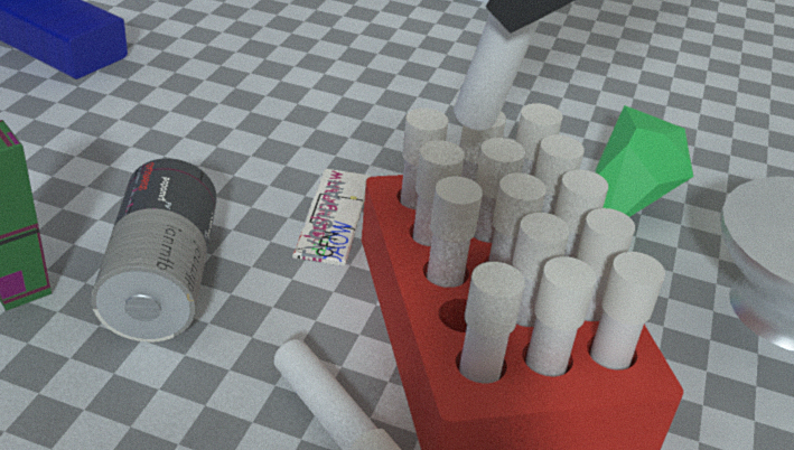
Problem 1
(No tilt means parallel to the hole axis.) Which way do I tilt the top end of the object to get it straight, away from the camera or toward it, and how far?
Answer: Away from the camera, 7 degrees

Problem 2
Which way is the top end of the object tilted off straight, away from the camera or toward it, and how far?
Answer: Toward the camera, 7 degrees

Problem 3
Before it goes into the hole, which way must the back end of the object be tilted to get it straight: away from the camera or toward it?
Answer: The back end must be tilted 7° away from the camera.

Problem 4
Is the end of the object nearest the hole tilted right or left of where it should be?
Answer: left

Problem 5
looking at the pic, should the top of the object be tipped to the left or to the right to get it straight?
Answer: left

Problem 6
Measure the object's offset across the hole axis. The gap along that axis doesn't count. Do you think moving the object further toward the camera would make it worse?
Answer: No

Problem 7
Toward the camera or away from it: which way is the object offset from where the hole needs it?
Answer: Away

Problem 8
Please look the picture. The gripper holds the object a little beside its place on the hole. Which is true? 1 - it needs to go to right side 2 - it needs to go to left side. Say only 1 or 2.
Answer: 1

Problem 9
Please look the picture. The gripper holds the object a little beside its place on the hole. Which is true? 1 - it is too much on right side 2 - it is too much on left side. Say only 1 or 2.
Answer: 2

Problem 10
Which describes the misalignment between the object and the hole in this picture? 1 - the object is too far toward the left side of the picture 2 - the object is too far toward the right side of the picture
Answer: 1
